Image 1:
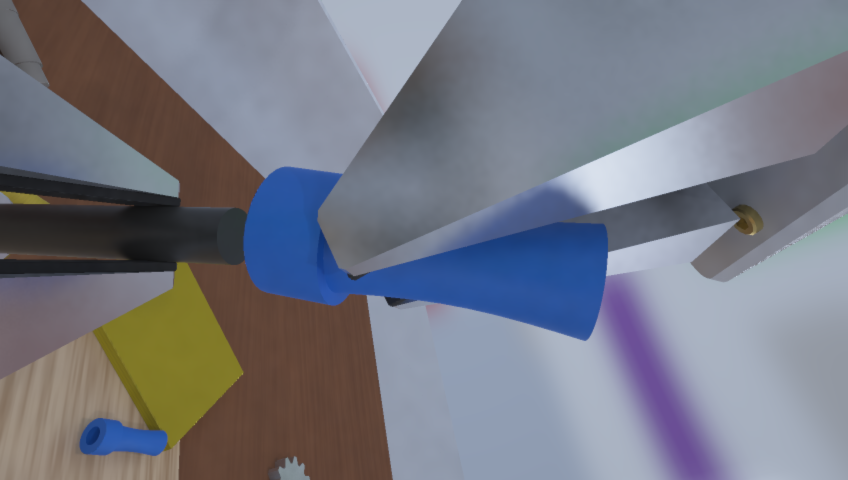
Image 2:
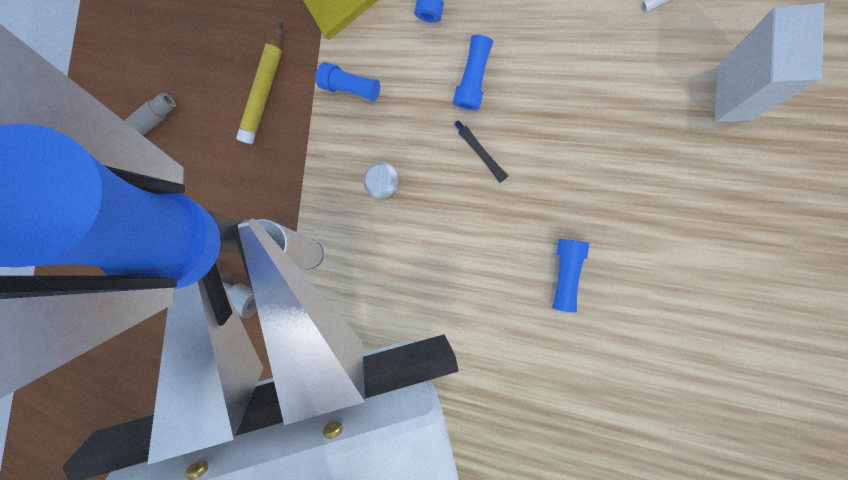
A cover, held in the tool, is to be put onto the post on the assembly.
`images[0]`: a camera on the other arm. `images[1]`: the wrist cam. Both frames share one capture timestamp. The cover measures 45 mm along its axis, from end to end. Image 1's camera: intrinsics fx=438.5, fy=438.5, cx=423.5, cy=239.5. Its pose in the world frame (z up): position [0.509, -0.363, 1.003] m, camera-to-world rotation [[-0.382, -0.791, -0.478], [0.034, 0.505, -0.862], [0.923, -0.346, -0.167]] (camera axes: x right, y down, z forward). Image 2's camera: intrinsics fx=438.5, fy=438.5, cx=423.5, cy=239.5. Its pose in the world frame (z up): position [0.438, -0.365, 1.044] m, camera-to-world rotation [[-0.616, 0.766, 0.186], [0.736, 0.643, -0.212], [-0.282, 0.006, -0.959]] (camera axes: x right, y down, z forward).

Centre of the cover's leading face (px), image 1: [281, 229]
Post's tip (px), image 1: [236, 236]
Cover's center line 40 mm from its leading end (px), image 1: [554, 275]
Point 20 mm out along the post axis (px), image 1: [350, 240]
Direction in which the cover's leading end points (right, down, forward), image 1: [-0.97, -0.16, 0.20]
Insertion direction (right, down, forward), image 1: [-0.98, -0.03, 0.21]
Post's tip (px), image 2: [193, 227]
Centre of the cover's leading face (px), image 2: [170, 243]
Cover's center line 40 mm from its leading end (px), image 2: [47, 203]
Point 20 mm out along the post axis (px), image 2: [147, 216]
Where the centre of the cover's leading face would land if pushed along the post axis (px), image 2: [192, 246]
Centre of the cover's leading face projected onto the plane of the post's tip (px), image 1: [219, 227]
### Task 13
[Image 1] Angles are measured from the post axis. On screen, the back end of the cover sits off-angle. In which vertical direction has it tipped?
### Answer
Down
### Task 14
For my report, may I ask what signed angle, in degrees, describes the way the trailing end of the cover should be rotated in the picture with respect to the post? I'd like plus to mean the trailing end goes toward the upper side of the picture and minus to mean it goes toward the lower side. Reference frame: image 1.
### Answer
+7°
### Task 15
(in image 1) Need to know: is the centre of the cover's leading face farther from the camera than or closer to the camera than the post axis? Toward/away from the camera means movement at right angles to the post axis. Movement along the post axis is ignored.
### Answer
Closer
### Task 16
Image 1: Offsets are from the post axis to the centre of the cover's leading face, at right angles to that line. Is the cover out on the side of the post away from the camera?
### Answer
No
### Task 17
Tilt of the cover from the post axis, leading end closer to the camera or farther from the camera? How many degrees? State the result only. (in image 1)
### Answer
Closer, 1°
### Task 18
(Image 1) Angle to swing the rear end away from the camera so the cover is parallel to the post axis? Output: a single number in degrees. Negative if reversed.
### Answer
-1
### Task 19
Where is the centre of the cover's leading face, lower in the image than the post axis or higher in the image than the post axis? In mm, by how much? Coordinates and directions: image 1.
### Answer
Higher, 1.3 mm
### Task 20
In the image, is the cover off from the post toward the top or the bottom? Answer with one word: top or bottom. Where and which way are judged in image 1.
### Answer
top
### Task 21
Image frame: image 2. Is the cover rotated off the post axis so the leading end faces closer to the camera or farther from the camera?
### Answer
Farther
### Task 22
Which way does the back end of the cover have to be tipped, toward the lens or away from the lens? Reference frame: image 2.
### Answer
Away from the lens
